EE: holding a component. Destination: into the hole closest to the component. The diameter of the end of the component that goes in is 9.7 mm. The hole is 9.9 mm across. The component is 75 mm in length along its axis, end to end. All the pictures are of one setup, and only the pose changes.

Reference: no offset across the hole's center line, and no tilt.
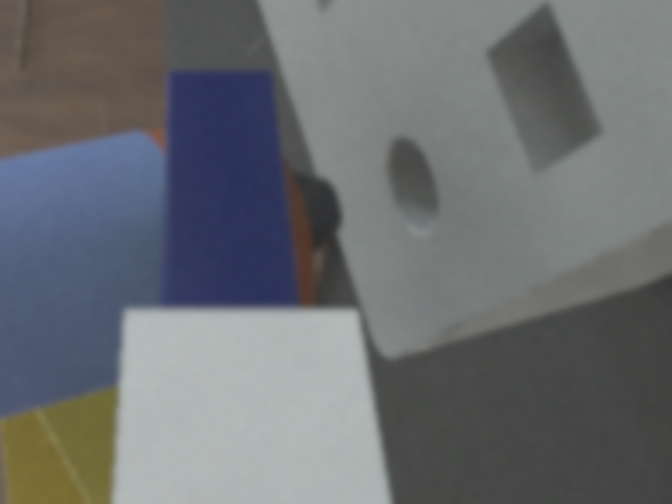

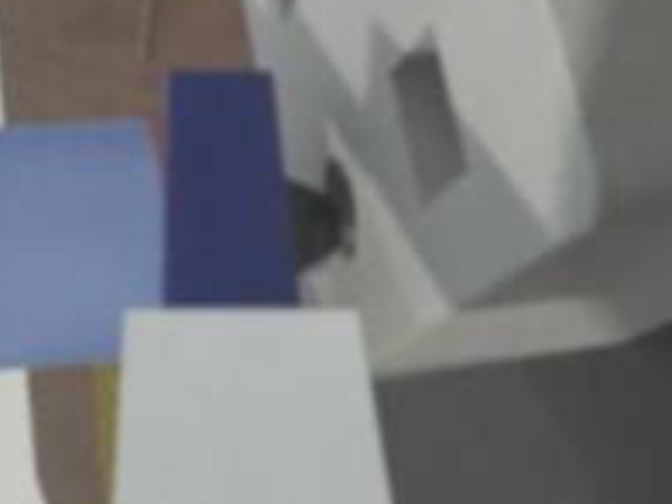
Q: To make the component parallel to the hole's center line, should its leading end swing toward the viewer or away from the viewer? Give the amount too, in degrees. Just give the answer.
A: 1° away
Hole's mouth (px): [340, 208]
